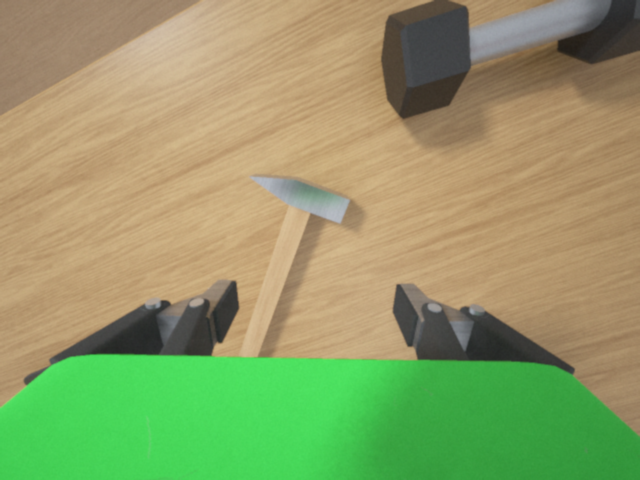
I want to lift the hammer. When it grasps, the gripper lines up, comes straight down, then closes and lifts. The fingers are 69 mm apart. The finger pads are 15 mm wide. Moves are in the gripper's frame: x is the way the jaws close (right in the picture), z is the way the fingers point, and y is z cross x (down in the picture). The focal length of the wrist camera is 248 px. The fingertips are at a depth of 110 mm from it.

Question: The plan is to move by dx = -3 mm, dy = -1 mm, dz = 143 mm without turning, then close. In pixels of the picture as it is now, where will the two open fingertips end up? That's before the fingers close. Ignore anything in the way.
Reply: (279, 211) and (350, 213)

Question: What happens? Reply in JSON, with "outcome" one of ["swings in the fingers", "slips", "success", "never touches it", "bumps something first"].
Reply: {"outcome": "success"}

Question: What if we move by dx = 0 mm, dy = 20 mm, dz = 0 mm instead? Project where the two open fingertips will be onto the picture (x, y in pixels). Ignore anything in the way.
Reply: (242, 329) and (388, 332)

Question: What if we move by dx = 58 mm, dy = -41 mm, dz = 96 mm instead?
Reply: (349, 176) and (441, 178)

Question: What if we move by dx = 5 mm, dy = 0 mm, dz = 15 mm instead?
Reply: (257, 278) and (395, 281)

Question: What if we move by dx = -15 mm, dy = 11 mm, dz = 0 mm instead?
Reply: (207, 313) and (358, 316)

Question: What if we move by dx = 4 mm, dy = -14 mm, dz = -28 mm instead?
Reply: (220, 307) and (435, 311)

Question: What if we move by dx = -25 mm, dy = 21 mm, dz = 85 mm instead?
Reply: (241, 256) and (328, 257)

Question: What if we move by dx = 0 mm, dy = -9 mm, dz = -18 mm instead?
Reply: (221, 301) and (410, 305)
